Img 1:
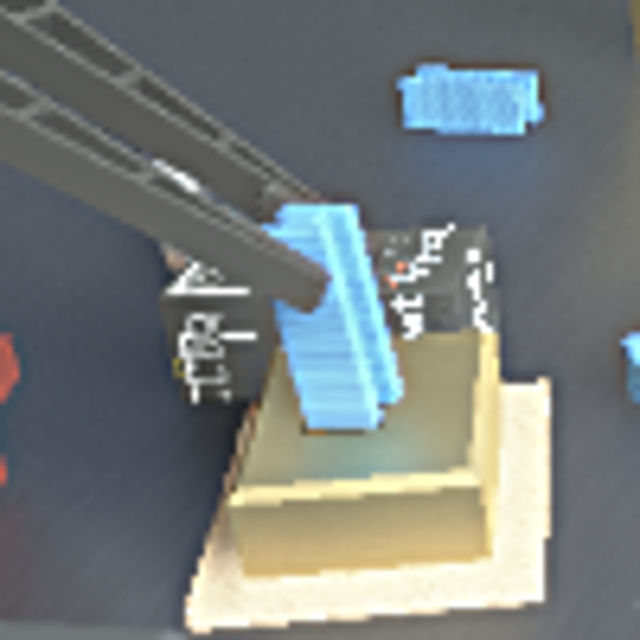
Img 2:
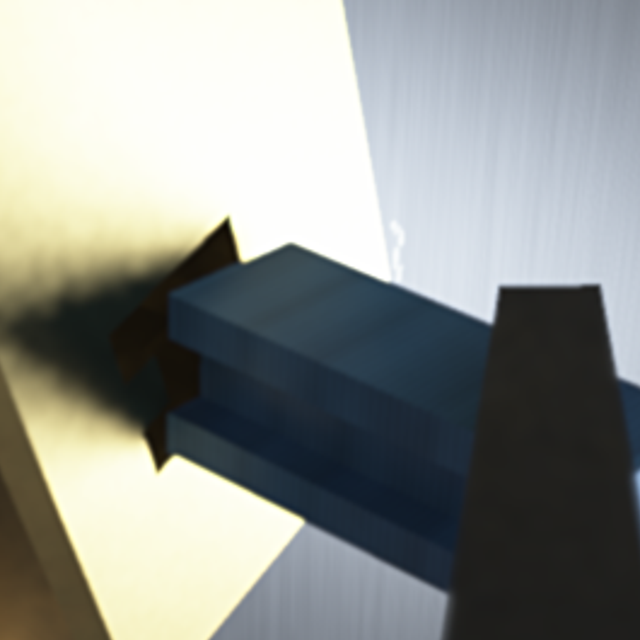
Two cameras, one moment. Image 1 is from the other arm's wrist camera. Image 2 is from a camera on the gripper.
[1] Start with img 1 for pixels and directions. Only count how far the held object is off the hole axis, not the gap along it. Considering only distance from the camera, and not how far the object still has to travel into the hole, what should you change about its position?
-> Move it farther from the camera

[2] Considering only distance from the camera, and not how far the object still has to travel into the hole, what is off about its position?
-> It is too close to the camera

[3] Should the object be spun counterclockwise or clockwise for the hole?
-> Counterclockwise

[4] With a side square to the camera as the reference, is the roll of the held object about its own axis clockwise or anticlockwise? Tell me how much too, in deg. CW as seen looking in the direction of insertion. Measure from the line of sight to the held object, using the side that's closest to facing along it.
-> Hard to tell from this view: probably between 63 degrees clockwise and 21 degrees clockwise. I'd look again from closer, or from another side.

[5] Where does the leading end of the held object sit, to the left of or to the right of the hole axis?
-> right

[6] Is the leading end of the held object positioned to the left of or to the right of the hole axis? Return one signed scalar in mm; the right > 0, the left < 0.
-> +1.7
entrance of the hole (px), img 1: (345, 414)
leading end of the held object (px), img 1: (356, 412)
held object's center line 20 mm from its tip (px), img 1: (321, 286)
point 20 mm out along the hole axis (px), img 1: (322, 287)
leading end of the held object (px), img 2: (224, 342)
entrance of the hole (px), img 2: (192, 345)
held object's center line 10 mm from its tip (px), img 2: (351, 401)
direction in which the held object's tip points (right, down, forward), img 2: [-0.81, -0.38, 0.44]
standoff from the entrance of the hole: 0.7 mm
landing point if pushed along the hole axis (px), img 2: (215, 339)
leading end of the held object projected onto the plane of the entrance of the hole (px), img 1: (357, 417)

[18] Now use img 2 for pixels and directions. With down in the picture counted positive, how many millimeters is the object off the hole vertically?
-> -0.8 mm

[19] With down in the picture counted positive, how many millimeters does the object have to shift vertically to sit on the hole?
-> 0.8 mm

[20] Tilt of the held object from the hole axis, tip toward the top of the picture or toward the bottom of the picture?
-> up

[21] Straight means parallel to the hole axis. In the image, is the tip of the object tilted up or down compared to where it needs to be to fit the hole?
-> up
